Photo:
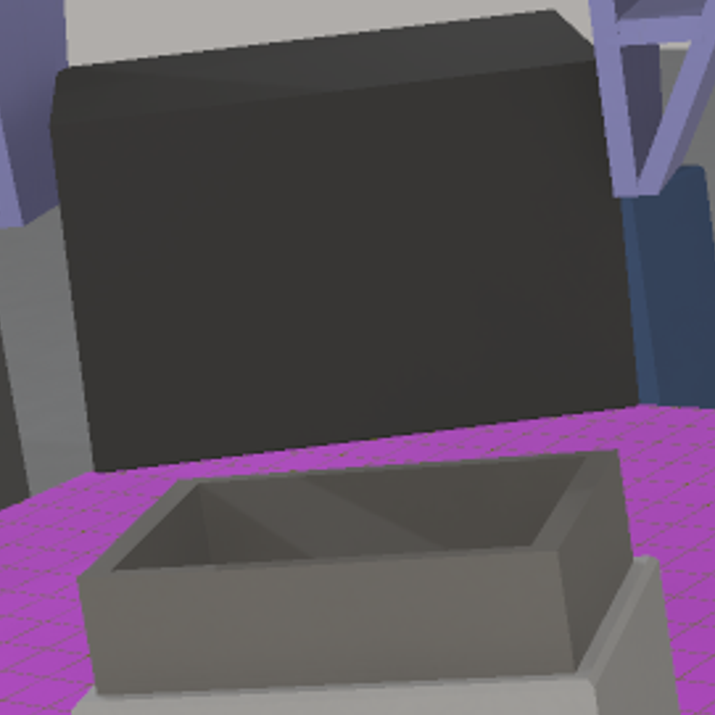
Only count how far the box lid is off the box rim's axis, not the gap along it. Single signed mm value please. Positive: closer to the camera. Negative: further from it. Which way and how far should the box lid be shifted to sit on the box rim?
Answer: 4.5

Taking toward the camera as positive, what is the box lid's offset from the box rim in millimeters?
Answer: -4.5 mm

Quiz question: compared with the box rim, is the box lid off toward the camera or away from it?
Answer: Away from it

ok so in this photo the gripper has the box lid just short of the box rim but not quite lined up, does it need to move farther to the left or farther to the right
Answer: farther to the left

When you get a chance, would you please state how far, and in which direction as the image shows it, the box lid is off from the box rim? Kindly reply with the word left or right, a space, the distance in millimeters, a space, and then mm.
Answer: right 1.6 mm

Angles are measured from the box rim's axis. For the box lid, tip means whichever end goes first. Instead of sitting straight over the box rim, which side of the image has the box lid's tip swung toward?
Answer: Left

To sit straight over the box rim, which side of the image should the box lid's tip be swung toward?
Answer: Right
